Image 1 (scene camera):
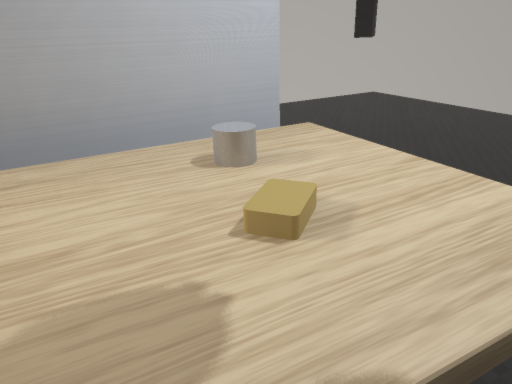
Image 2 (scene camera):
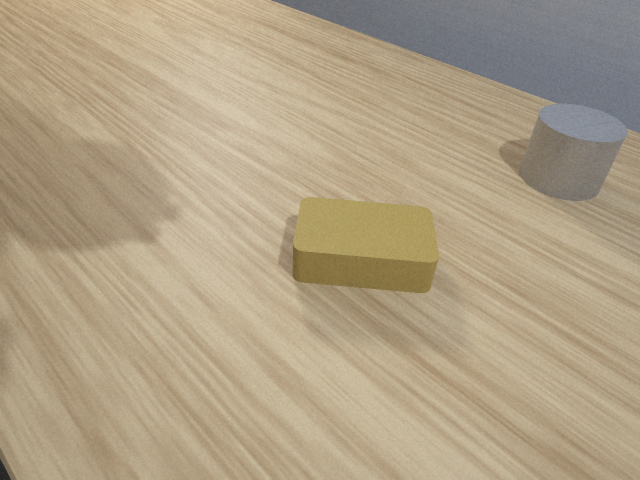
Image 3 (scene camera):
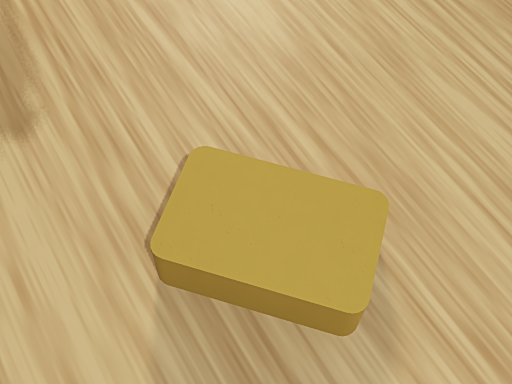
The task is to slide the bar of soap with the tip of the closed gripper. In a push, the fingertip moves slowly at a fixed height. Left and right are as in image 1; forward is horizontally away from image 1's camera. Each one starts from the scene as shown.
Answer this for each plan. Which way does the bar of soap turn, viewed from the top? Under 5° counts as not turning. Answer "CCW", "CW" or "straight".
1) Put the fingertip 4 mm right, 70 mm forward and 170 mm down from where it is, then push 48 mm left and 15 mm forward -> straight
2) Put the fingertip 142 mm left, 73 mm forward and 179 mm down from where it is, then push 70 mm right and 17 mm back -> CCW
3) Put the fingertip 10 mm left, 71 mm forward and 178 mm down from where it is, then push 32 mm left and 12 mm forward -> straight
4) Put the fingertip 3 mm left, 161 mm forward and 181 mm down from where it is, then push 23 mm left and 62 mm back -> CW
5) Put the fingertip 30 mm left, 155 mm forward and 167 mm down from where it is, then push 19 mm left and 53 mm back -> straight
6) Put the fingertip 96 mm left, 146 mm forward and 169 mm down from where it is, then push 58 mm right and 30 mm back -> CW
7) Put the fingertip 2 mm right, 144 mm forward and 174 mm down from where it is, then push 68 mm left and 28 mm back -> CCW
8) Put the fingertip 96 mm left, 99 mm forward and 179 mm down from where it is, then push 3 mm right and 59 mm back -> CCW
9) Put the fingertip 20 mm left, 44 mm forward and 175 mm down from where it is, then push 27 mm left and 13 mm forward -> CW
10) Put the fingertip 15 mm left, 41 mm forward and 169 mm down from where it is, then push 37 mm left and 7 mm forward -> CW
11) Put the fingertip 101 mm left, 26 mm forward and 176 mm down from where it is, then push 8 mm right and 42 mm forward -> CW
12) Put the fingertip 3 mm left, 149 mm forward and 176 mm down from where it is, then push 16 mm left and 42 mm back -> CW
